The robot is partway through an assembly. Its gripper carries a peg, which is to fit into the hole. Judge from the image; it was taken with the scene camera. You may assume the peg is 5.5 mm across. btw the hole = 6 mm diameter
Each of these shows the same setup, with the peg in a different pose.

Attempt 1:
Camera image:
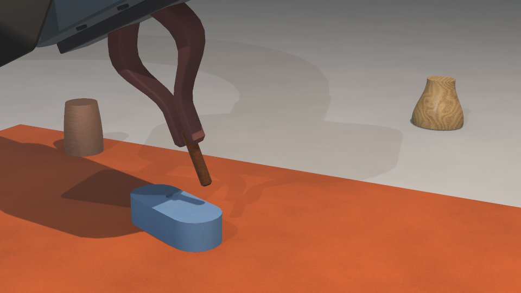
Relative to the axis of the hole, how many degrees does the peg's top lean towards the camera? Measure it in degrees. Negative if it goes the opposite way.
-10
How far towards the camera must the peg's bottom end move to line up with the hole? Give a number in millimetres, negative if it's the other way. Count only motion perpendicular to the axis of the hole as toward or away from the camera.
-14.2
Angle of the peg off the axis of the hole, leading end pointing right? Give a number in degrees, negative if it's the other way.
19
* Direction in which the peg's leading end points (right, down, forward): [0.33, 0.93, 0.16]

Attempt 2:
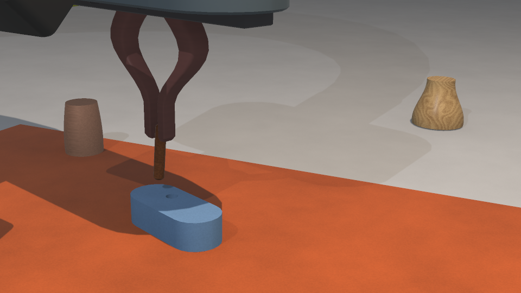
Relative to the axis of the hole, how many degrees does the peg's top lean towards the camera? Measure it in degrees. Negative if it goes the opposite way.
-3
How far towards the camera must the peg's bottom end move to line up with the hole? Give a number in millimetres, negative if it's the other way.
7.7
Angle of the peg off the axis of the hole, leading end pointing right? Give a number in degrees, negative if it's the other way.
-4
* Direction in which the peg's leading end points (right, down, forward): [-0.08, 0.97, 0.24]

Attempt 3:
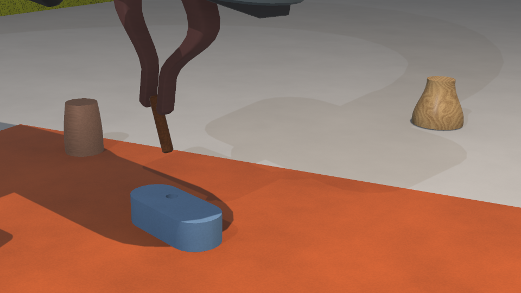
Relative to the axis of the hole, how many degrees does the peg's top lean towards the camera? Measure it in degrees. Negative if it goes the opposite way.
-13
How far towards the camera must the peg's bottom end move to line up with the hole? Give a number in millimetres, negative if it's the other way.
-2.2
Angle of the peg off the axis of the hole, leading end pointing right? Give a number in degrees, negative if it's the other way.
12
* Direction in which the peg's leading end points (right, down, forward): [0.22, 0.97, 0.10]

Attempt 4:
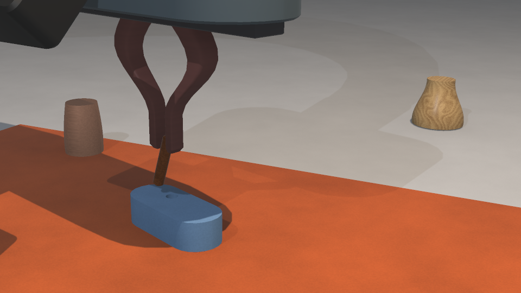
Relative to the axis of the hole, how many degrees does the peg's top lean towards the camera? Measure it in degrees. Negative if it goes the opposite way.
15
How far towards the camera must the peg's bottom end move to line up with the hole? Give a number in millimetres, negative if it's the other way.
3.6
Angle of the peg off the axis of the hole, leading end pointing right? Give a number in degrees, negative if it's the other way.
-12
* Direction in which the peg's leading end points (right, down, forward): [-0.26, 0.83, 0.49]
